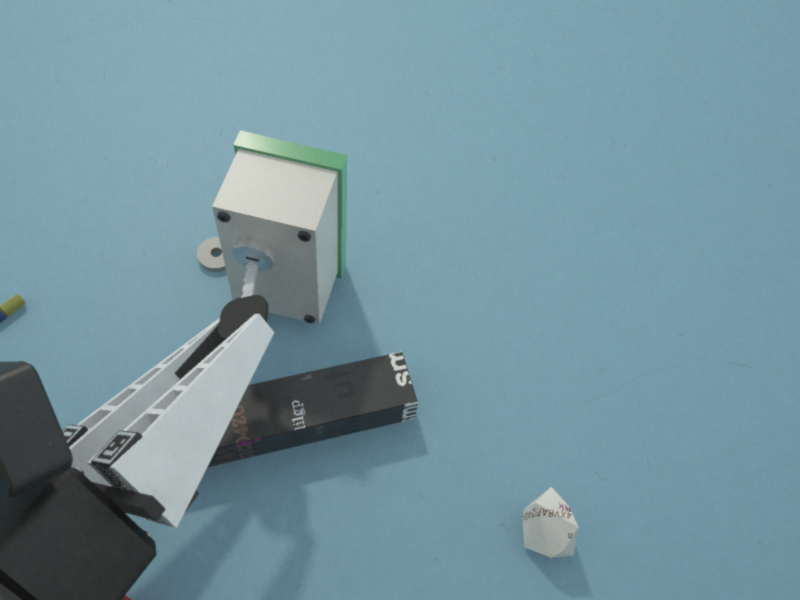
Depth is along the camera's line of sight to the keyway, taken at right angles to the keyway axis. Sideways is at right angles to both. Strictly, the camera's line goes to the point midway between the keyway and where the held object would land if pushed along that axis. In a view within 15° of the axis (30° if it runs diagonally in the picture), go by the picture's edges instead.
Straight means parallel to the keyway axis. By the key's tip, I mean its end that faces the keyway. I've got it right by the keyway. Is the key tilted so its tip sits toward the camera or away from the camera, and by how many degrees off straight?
Tip away from the camera, 12°

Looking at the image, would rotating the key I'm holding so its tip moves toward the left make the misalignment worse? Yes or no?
Yes
